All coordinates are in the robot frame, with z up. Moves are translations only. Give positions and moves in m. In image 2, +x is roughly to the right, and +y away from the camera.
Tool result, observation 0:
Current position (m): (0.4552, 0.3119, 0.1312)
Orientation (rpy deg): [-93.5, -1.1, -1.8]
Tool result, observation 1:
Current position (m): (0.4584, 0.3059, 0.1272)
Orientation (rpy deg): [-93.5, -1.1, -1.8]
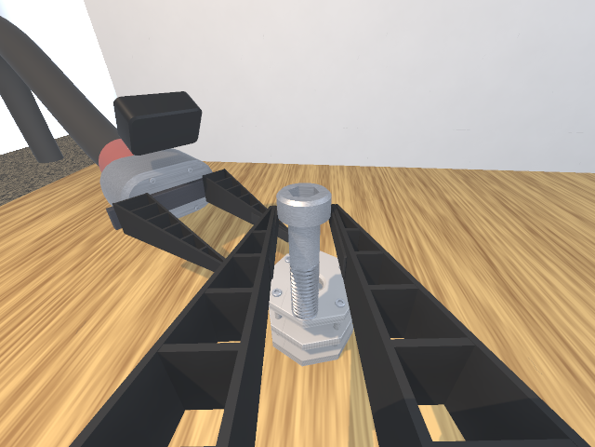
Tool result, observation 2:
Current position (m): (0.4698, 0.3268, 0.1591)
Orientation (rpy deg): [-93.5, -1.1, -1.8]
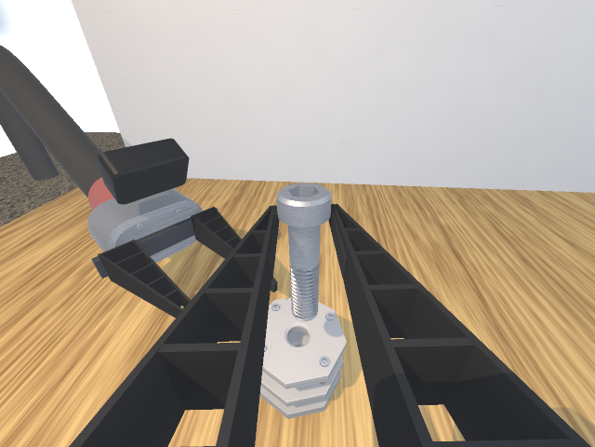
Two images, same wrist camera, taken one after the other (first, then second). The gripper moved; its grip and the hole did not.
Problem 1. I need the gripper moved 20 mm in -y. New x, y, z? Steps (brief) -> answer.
Now at (0.4698, 0.3268, 0.1591)
Move by (0.0000, -0.0200, 0.0000)
x: 0.4698 + 0.0000 = 0.4698
y: 0.3268 - 0.0200 = 0.3068
z: 0.1591 + 0.0000 = 0.1591
Final answer: (0.4698, 0.3068, 0.1591)
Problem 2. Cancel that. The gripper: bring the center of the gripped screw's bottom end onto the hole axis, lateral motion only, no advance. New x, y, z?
(0.4664, 0.3399, 0.1591)
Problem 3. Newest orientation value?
[-93.5, -1.1, -1.8]
